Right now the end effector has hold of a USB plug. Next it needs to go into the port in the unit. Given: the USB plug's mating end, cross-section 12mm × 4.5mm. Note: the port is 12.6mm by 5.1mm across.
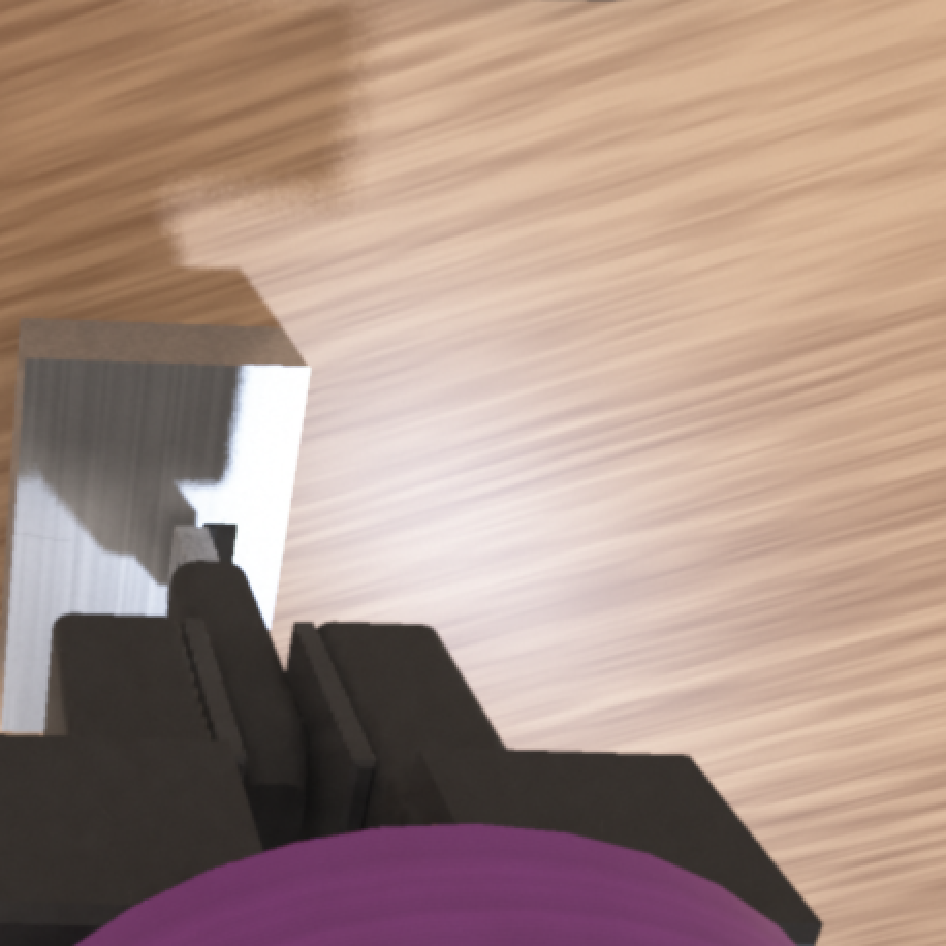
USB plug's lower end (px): (186, 563)
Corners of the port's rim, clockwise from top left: (202, 521), (239, 522), (228, 600), (192, 599)
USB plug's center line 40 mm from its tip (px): (255, 783)
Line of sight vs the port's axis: 36°
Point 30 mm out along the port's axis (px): (269, 712)
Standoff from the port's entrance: 1.7 mm
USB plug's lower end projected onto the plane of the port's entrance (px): (183, 556)

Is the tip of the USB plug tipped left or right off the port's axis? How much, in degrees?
0°

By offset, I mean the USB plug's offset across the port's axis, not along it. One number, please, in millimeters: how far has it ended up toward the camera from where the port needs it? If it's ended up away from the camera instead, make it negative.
+2.2 mm

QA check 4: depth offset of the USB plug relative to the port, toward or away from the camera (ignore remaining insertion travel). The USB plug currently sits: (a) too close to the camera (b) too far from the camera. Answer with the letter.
a

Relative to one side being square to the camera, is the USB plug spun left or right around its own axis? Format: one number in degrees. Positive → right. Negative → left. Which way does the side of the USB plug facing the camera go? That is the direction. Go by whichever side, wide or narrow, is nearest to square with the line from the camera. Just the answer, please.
21

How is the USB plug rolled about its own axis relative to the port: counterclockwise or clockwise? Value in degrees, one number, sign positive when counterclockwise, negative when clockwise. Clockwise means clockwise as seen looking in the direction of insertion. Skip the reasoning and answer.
0

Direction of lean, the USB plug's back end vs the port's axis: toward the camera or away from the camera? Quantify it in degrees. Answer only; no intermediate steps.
0°
